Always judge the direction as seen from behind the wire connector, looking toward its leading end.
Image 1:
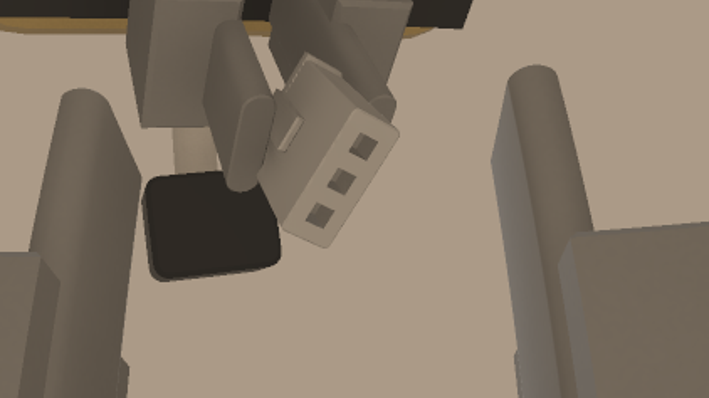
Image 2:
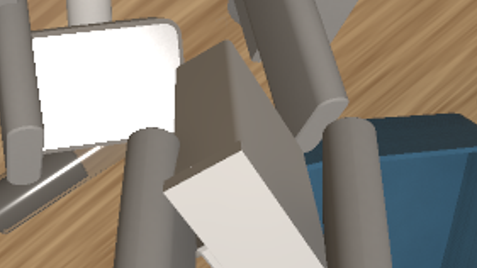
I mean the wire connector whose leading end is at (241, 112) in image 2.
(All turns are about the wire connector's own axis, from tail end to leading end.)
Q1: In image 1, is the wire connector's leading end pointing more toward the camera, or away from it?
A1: Toward
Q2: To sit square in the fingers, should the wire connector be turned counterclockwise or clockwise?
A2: Clockwise
